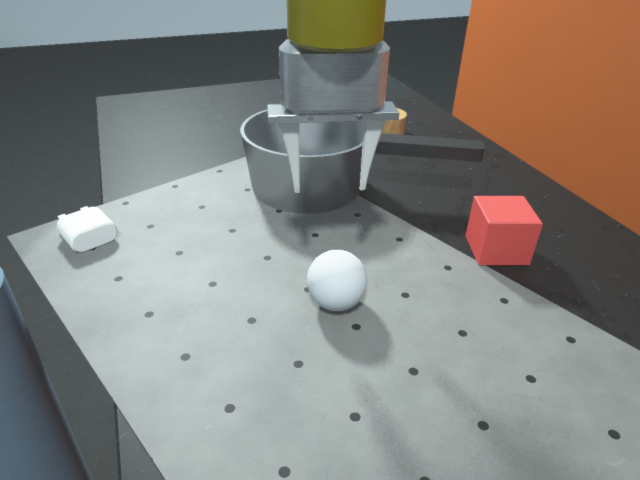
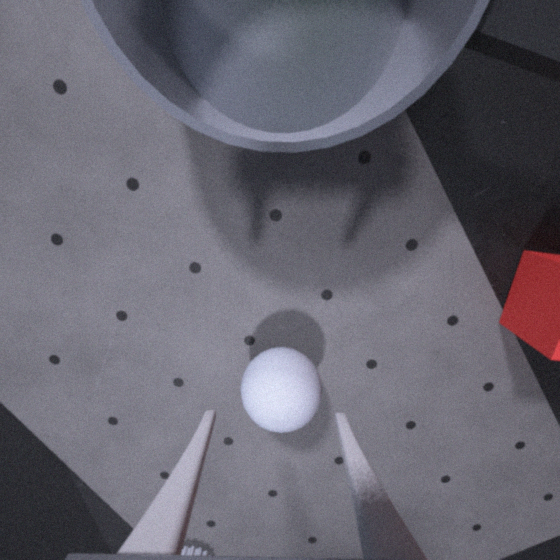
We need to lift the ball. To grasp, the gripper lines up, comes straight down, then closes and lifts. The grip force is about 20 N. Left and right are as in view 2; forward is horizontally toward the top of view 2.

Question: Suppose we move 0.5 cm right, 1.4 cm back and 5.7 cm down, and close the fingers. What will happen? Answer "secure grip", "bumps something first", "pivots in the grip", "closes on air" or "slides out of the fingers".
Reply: slides out of the fingers

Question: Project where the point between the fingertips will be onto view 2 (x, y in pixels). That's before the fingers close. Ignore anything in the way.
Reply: (285, 368)

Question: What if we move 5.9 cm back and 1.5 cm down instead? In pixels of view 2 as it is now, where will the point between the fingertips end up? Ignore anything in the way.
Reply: (276, 496)

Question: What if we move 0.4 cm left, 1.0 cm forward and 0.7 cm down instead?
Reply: (266, 383)

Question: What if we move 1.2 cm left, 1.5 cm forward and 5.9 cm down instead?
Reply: (255, 318)

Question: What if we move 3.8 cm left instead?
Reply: (179, 414)
